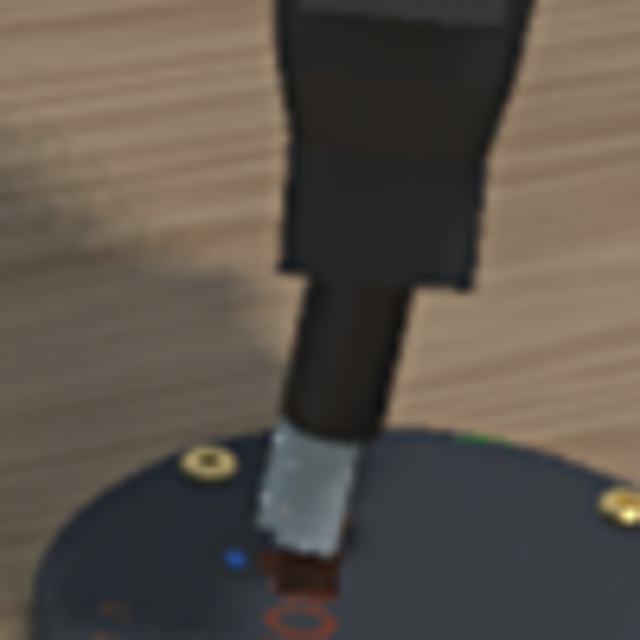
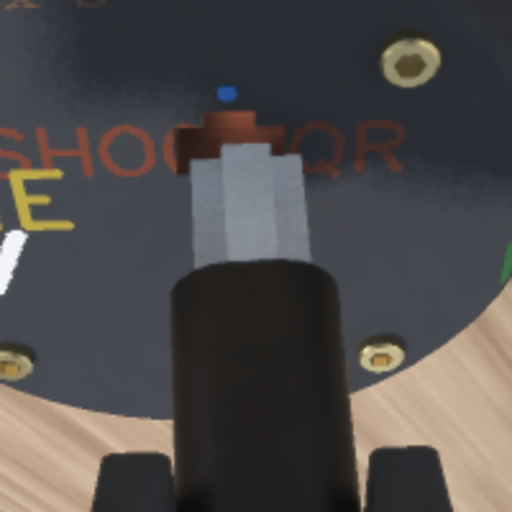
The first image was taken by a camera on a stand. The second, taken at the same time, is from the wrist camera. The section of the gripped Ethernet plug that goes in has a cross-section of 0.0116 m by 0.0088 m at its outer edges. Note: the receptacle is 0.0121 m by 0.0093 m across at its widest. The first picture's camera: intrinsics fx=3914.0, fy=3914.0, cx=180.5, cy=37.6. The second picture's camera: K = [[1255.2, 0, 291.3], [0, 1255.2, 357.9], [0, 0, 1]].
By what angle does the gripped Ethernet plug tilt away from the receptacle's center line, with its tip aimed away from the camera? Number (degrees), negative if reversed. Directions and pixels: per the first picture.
-2
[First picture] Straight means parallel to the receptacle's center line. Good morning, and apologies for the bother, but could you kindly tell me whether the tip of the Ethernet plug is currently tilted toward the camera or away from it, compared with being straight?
Toward
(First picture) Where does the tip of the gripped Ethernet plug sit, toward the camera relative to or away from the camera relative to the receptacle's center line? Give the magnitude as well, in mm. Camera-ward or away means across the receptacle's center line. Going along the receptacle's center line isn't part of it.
away, 2 mm
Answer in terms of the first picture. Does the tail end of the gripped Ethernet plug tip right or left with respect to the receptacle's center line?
right
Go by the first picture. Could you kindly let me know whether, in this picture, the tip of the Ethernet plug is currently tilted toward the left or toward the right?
The tip is tilted toward the left.
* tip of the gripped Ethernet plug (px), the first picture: (306, 526)
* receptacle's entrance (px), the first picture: (309, 568)
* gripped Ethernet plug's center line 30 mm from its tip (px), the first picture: (358, 293)
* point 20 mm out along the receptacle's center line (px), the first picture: (322, 416)
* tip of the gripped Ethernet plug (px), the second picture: (246, 175)
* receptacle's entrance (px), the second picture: (230, 151)
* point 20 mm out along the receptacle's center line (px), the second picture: (229, 291)
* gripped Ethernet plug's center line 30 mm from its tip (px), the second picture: (262, 424)
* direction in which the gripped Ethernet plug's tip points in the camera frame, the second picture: [-0.07, -0.86, 0.50]
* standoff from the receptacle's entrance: 4 mm
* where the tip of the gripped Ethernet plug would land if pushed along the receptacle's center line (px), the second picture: (246, 146)
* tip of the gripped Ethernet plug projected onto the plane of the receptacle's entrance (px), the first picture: (304, 559)
